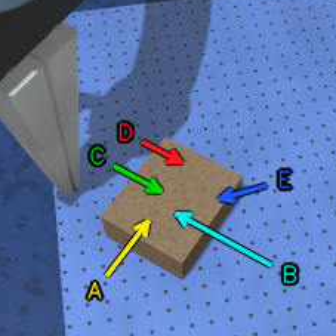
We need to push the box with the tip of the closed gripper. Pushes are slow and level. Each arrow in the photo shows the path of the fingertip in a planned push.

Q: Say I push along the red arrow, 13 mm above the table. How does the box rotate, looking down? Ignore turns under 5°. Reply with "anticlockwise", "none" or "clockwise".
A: clockwise

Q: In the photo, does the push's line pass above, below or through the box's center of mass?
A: Above it

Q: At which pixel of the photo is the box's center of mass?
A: (173, 206)

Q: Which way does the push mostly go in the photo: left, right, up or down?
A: right

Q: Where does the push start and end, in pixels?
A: From (143, 142) to (180, 161)
